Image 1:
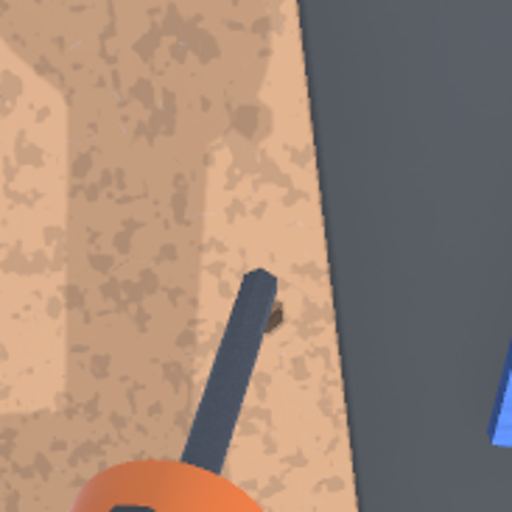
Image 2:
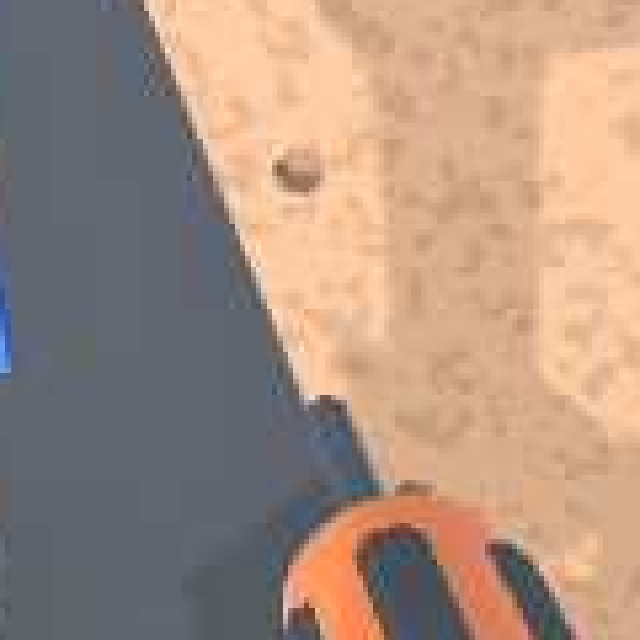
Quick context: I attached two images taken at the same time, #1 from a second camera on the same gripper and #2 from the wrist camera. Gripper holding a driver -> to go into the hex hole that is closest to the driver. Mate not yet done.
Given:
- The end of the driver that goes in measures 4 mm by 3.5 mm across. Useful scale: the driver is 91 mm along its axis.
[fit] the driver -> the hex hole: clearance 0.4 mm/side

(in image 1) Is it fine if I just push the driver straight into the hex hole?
Not yet. Tilt the driver's tail end 17° right and 10° toward the camera, pivoting on its tip. Twist it 9° counterclockwise, as seen from its tail end. Move the driver 13.1 mm away from the camera. Then guide it straight in.
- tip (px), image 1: (260, 282)
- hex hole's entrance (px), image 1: (265, 316)
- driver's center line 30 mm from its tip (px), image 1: (199, 469)
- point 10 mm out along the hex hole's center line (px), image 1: (271, 351)
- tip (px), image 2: (326, 411)
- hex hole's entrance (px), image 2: (298, 175)
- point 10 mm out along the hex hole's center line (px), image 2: (290, 229)
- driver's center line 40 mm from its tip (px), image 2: (404, 603)
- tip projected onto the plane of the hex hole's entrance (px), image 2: (341, 287)
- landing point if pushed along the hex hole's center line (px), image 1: (247, 209)

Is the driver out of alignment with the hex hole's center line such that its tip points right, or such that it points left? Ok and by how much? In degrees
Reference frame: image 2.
left, 11°

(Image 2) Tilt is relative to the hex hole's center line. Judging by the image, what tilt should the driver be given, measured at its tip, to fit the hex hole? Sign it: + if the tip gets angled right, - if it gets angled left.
11°

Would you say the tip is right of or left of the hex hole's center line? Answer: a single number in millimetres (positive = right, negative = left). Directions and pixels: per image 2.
+5.7

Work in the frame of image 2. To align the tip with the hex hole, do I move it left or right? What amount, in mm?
left, 5.7 mm
